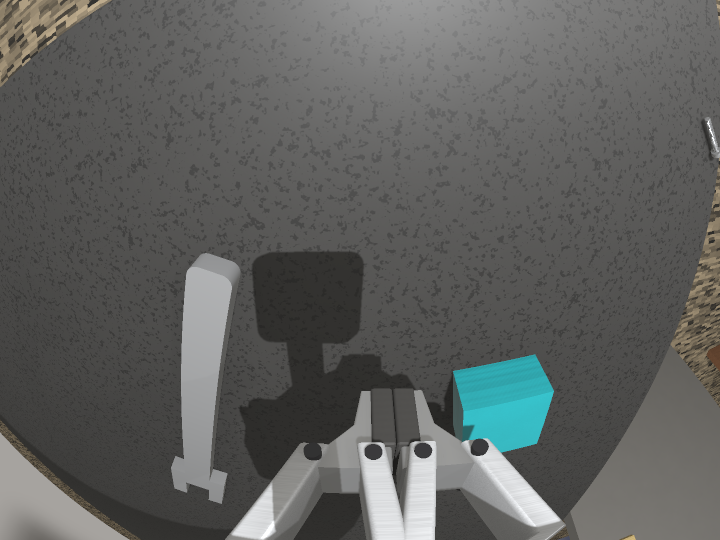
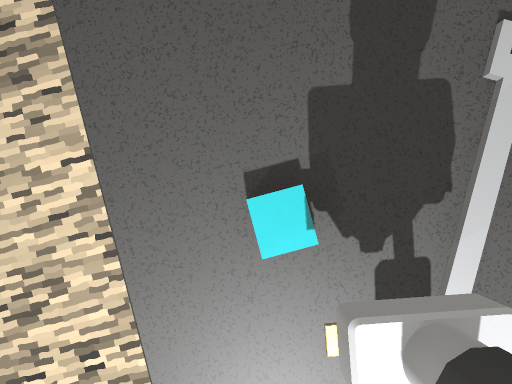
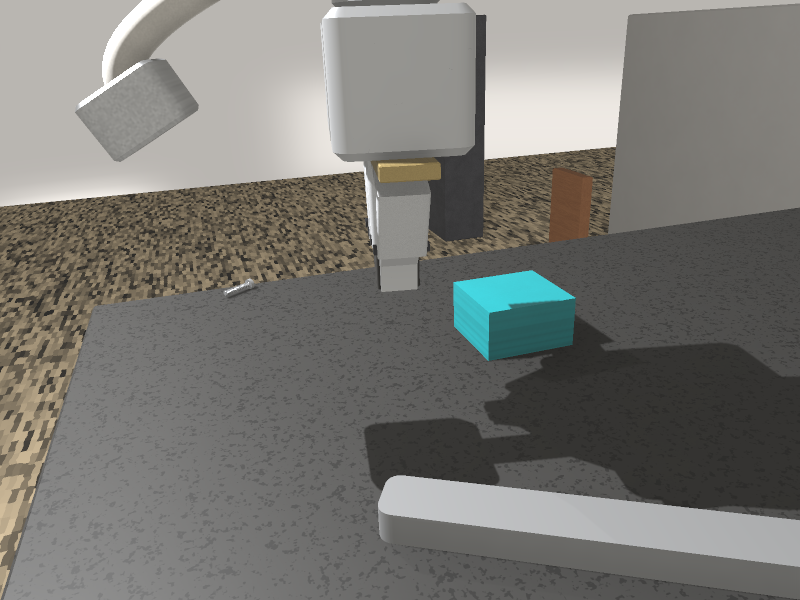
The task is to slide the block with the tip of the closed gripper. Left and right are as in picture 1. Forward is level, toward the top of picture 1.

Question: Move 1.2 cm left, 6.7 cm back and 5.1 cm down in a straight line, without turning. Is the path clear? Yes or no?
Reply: Yes
